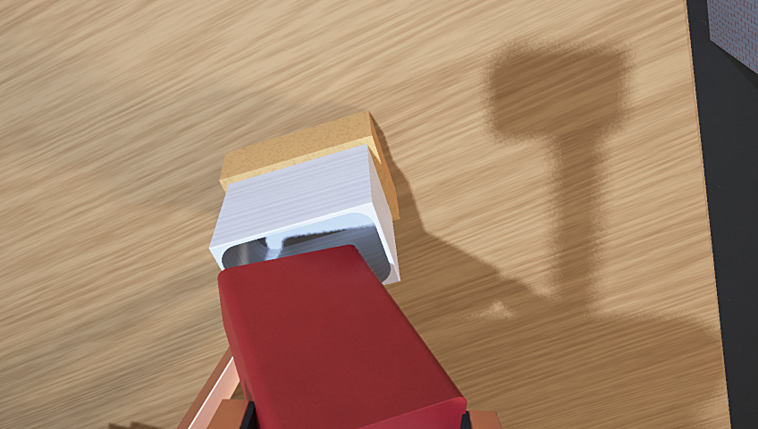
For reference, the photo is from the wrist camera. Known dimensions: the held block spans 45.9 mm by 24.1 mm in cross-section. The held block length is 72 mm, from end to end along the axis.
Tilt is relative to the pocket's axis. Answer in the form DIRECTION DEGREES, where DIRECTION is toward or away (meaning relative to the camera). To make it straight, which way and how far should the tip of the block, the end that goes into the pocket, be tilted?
toward 6.7

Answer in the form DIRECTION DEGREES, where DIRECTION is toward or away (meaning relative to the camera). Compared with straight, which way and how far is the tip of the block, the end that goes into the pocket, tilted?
away 6.7

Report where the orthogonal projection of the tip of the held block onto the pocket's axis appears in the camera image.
(306, 281)

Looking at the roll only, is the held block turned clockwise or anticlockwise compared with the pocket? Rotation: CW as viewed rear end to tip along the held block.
Clockwise

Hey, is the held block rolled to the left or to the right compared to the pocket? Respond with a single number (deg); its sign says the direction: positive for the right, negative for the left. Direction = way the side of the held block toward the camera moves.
+19.2

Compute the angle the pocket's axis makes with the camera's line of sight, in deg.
38.4

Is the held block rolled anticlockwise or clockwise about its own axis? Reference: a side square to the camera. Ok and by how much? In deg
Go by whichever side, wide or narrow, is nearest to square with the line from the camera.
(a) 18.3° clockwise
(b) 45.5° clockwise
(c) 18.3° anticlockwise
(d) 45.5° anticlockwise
a

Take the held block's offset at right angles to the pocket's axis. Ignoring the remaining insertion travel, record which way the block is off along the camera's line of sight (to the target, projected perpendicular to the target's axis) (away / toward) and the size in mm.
Away, 2.4 mm

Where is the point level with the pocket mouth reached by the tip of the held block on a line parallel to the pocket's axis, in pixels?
(293, 270)

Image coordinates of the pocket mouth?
(307, 265)

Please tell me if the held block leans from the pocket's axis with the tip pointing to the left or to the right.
Left

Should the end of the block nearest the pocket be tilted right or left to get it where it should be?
right

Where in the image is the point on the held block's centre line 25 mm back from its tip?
(314, 333)

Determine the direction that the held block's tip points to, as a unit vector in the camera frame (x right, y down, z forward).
[-0.39, -0.45, 0.80]
